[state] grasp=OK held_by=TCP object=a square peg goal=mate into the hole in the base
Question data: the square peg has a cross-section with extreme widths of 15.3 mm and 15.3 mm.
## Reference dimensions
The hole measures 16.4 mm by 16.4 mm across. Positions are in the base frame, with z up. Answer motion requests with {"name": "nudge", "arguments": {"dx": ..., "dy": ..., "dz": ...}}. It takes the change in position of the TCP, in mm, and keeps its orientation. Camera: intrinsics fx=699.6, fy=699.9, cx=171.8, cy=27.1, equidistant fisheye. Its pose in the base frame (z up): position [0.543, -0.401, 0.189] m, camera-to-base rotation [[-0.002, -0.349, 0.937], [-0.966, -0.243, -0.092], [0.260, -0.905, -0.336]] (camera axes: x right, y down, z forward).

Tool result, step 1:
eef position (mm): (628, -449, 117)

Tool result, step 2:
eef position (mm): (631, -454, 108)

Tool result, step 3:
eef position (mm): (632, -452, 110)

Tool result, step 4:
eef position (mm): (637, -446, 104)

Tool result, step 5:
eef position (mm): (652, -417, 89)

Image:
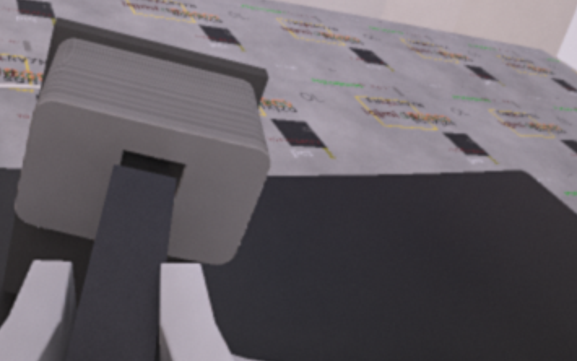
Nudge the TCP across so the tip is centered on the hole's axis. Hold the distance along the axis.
{"name": "nudge", "arguments": {"dx": 0, "dy": -2, "dz": -4}}
